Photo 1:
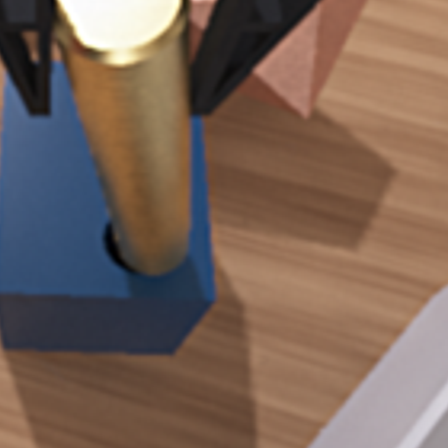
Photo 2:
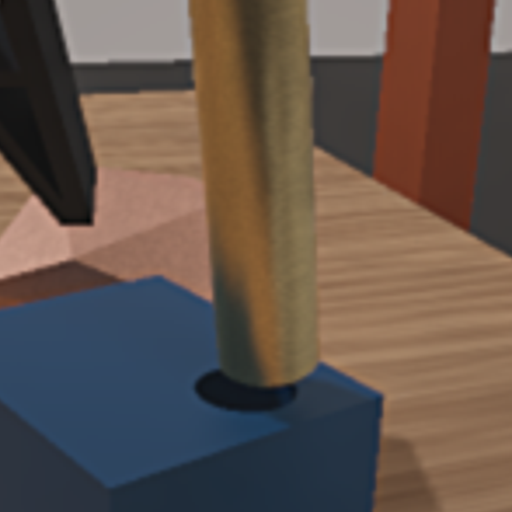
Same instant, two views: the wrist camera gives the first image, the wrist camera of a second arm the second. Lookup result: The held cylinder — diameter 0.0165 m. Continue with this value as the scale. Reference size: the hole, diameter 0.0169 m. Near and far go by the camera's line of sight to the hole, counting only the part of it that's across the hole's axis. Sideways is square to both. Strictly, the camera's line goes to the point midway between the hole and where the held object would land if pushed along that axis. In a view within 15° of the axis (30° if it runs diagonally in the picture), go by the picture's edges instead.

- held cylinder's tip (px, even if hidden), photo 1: (153, 241)
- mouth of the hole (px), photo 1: (138, 239)
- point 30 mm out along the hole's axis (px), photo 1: (155, 188)
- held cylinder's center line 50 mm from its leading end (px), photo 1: (141, 156)
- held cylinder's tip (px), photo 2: (269, 362)
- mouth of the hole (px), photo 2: (245, 388)
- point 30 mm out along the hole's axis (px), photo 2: (255, 212)
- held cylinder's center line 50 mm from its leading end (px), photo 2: (251, 67)
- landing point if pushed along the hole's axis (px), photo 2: (267, 388)
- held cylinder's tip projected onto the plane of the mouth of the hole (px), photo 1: (150, 248)

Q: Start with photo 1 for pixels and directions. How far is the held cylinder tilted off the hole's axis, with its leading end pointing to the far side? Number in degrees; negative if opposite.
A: +6.9

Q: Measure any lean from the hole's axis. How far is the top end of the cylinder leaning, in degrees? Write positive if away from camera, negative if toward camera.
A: -6.9°

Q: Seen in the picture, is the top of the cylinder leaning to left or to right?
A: left

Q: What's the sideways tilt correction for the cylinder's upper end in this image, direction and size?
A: Right, 8.5°
